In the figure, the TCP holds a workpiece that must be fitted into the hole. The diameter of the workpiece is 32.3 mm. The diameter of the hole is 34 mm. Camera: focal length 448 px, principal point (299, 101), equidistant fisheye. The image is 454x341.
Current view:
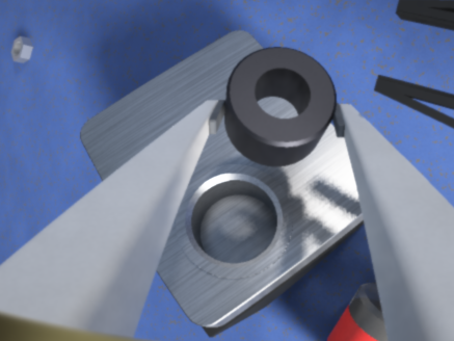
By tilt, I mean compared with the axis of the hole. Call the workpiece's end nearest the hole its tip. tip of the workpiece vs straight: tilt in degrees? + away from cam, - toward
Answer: +5°
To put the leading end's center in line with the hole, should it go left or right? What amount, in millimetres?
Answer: 20.8 mm left
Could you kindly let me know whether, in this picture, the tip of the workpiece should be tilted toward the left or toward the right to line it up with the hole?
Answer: The tip should be tilted toward the right.
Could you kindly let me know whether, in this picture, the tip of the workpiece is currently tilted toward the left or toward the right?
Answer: The tip is tilted toward the left.
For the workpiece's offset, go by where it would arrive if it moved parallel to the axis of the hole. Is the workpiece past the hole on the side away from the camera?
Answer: Yes
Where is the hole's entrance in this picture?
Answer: (233, 219)
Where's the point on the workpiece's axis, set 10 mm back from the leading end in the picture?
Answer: (278, 105)
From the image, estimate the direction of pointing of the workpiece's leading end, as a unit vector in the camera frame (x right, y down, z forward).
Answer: [-0.18, 0.44, 0.88]
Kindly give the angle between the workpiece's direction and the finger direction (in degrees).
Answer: 45
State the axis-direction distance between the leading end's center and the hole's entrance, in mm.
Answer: 39.4
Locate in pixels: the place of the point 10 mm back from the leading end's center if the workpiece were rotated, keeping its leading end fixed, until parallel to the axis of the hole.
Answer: (273, 104)
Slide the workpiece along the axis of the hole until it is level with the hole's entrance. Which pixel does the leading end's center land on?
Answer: (276, 163)
